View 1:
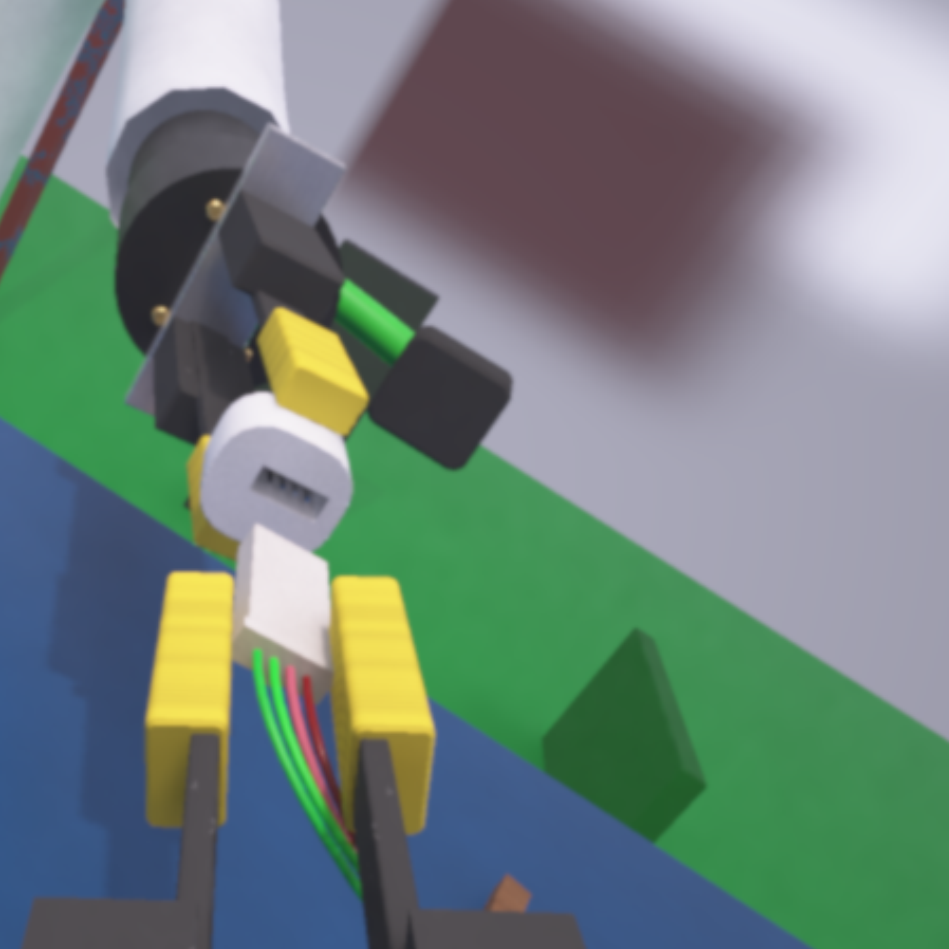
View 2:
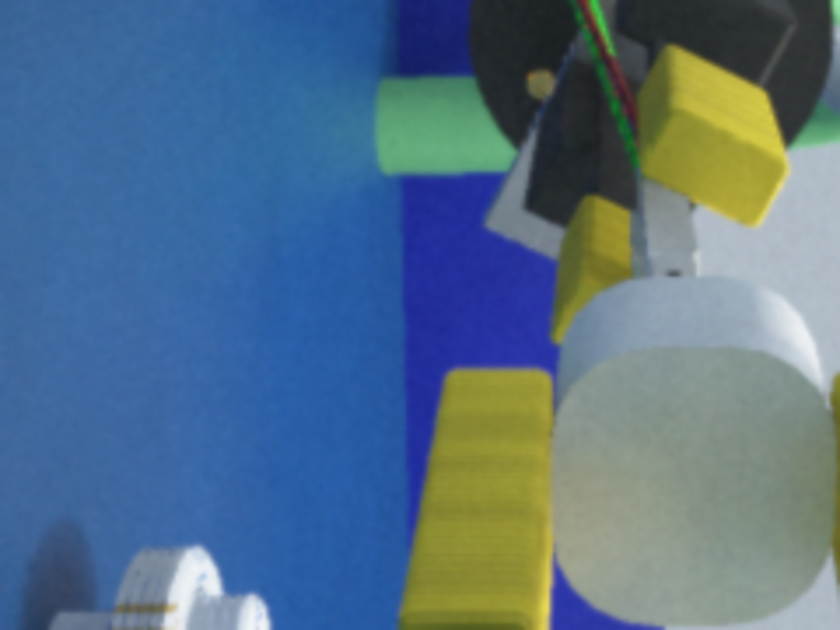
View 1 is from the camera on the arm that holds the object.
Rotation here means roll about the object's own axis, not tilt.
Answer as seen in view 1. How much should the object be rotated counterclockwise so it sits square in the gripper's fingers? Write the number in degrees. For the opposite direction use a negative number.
30
